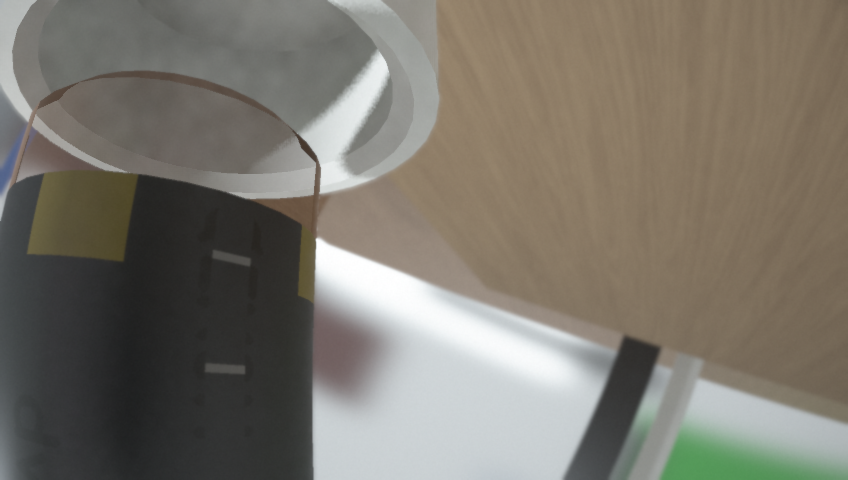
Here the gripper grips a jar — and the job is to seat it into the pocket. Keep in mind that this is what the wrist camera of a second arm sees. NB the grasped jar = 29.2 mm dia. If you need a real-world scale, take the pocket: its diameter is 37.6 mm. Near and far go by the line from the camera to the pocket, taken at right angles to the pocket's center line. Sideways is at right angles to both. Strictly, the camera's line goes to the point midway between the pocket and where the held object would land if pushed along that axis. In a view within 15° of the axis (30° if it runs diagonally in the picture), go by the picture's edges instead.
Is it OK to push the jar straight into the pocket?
Yes. It's lined up and straight, so guide it straight in.

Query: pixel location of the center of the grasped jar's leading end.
[175, 147]

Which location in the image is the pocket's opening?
[204, 116]

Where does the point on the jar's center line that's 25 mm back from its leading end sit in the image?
[147, 420]

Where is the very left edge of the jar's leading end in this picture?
[56, 126]

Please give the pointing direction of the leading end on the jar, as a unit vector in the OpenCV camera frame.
[-0.01, -0.96, 0.27]

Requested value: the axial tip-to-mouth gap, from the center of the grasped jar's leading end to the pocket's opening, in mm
4 mm

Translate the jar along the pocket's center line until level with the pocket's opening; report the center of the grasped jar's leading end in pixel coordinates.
[183, 113]

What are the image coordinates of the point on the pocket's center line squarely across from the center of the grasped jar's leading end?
[197, 150]

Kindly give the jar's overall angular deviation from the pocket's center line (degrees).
0.0 deg
